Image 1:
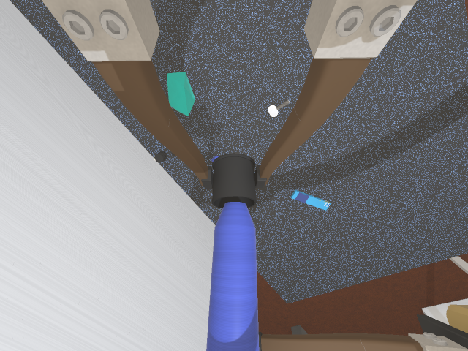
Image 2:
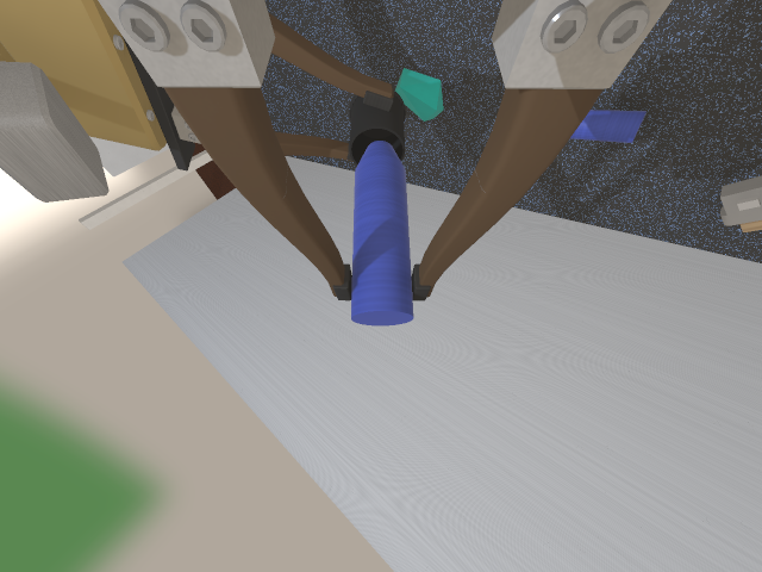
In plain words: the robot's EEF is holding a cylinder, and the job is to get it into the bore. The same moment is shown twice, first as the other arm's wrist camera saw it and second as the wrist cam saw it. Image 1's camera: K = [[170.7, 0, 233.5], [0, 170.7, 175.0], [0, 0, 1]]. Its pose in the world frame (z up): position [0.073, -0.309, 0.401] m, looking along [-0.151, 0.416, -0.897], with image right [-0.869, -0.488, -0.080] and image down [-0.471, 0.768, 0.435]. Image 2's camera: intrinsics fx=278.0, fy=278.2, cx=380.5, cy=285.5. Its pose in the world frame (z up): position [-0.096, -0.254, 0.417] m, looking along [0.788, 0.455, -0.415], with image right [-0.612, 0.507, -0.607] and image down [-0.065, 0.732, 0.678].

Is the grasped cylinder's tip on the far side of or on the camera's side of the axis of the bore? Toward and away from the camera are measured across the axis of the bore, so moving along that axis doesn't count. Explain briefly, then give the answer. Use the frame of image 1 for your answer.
Image 1: tip at (235, 204), bore at (234, 203)
Image 2: tip at (379, 152), bore at (377, 151)
Let g be the gap along the axis, d the offset away from image 1's camera, and s the offset to the right in image 1
s ≈ 0.8 mm
In image 1 it looks 0.9 mm out along the axis: 0.96 g + 0.29 d = 0.9
In image 2 it looks 1.7 mm across the axis (right is positive): 0.95 d + 0.3 s = 1.7
Solving: g = 0.5 mm, d = 1.5 mm
Answer: far side

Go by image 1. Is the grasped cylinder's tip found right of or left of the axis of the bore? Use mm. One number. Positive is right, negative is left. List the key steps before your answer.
Tip at (235, 204), bore at (234, 203)
Gap along the axis ≈ 0.5 mm
Pushed straight in, it lands at (235, 204)
Its miss has a component of 1.1 px right
Scale that way ≈ 1.3 px/mm
Offset = 1.1 / 1.3 = 0.8 mm
Answer: 0.8

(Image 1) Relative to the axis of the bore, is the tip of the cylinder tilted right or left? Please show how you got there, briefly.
Tip at (235, 204)
50 mm back along its center line: (233, 280)
If it were straight, that would be at (236, 280)
The difference has a component of 2.7 px left
At about 1.55 px/mm, that's 2.7 / 1.55 = 1.7 mm
Its tail end leans asin(1.7 / 50) = 2° that way, so its tip points right
Answer: right
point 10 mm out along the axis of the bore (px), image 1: (234, 216)
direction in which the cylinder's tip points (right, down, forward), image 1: [0.02, -0.91, 0.42]
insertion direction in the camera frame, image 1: [-0.01, -0.90, 0.44]
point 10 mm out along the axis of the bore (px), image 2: (377, 164)
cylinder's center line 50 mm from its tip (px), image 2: (380, 222)
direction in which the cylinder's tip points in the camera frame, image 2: [-0.01, -0.94, 0.35]
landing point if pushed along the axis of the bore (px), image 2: (379, 151)
